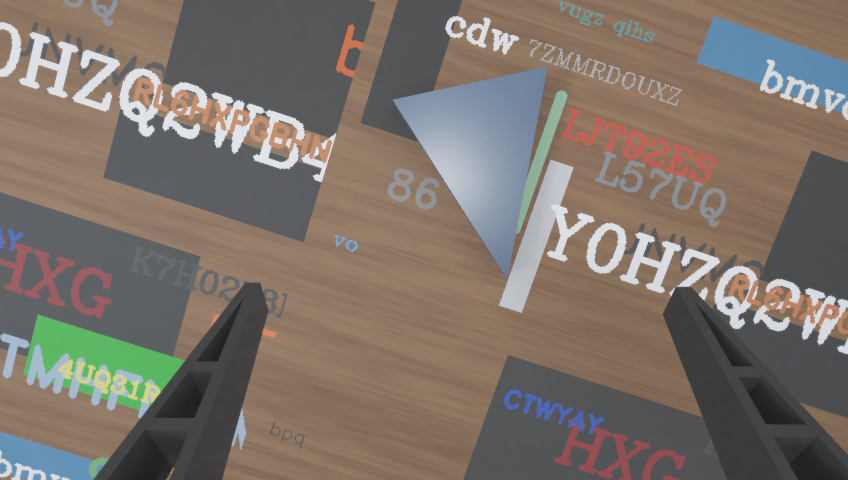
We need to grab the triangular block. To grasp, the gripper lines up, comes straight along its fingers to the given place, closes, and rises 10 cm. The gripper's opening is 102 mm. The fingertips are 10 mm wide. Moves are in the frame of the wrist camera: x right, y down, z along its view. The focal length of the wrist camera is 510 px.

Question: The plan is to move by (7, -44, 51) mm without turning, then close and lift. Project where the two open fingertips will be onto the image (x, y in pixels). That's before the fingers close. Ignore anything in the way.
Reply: (329, 157) and (620, 159)

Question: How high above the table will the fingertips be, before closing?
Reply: 12 mm

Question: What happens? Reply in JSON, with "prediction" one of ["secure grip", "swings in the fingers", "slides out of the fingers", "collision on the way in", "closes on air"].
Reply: {"prediction": "slides out of the fingers"}

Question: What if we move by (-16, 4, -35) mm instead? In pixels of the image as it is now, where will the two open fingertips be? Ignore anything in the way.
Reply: (118, 341) and (672, 347)

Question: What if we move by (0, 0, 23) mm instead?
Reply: (288, 288) and (631, 291)
